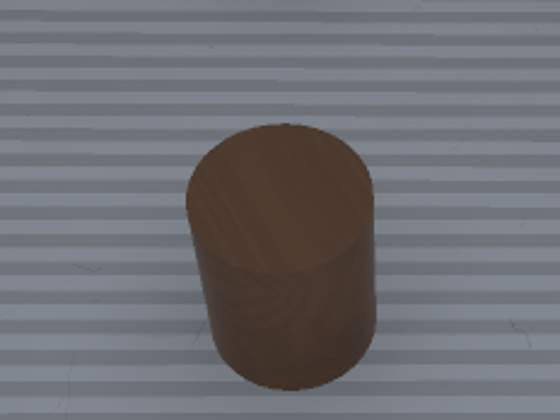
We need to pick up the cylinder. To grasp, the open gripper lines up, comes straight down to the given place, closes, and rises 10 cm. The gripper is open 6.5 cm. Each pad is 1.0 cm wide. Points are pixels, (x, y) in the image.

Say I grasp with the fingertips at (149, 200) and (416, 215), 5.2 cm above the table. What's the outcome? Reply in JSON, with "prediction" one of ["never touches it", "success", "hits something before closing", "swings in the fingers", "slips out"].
{"prediction": "success"}
